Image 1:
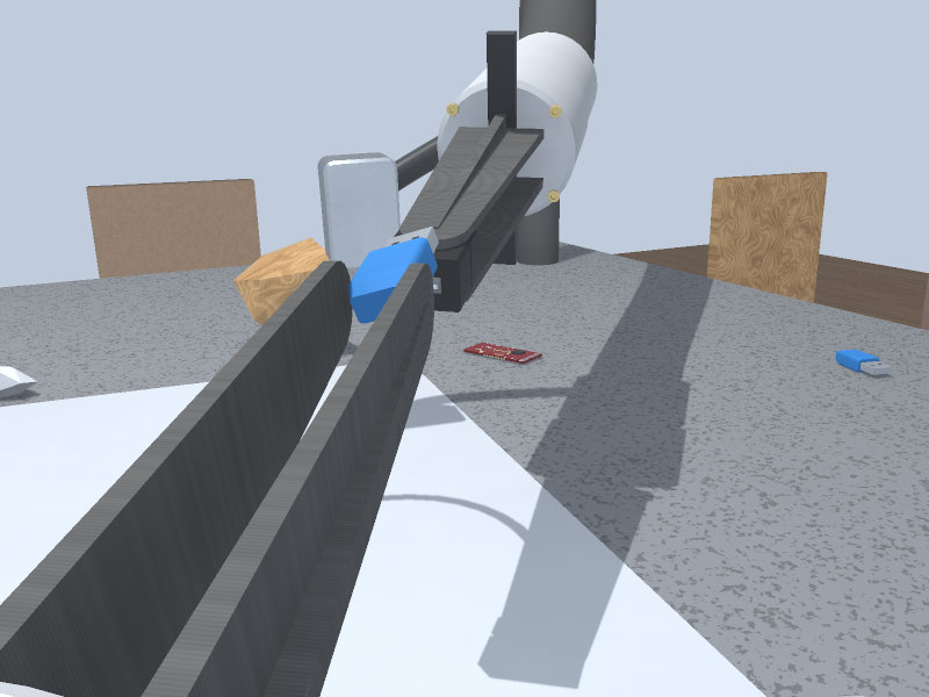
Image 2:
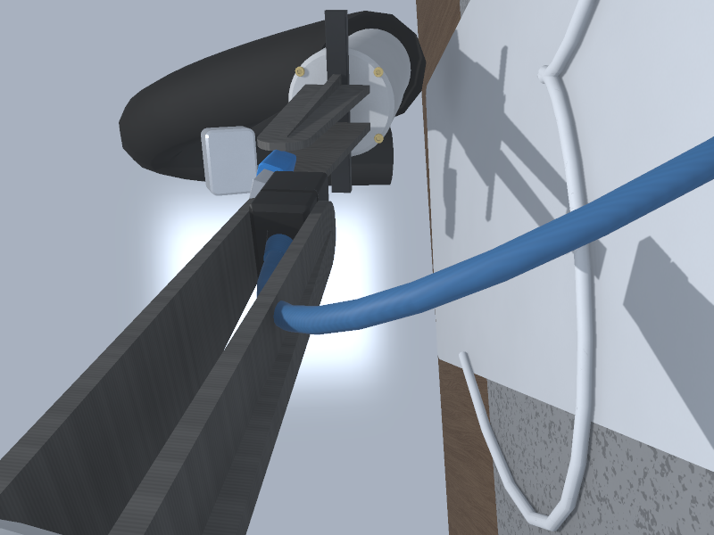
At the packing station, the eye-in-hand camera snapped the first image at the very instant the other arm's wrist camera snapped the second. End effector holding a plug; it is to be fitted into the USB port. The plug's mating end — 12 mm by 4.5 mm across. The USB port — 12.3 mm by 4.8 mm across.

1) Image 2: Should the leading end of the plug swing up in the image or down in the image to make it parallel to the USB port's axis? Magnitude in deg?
4 deg down
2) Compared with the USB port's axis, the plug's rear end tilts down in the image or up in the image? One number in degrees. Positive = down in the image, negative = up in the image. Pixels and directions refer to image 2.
4
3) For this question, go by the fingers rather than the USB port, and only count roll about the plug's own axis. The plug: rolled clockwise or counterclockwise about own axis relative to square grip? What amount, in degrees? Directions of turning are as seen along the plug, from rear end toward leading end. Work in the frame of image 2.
17 deg counterclockwise
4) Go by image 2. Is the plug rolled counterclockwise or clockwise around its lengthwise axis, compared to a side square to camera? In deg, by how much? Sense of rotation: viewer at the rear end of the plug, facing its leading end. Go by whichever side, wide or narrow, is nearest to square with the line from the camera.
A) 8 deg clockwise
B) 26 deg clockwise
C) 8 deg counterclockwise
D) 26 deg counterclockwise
B
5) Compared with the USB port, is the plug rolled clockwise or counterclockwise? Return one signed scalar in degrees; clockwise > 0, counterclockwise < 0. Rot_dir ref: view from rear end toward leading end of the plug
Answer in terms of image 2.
-17
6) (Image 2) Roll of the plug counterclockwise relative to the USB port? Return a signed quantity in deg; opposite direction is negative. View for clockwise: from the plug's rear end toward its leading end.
17
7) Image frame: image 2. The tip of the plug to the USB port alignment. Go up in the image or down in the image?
up
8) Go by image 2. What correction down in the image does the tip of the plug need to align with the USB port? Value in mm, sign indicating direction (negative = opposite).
-4.4
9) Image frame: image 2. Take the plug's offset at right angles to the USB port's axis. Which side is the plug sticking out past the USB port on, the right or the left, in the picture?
left
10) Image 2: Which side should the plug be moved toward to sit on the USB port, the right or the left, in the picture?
right
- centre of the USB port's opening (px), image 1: x=419, y=284
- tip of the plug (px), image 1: x=413, y=240
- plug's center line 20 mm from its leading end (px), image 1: x=395, y=274
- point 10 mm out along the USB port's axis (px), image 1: x=409, y=300
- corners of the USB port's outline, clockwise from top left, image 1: x=396, y=274, x=440, y=277, x=441, y=293, x=398, y=290
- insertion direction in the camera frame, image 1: [0.21, -0.49, 0.84]
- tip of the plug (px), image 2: x=255, y=199
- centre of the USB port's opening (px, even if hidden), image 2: x=302, y=209
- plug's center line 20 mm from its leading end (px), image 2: x=273, y=179
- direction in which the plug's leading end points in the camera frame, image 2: [-0.15, 0.44, -0.89]
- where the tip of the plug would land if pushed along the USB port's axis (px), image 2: x=240, y=219
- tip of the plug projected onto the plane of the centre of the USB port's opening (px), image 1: x=429, y=218
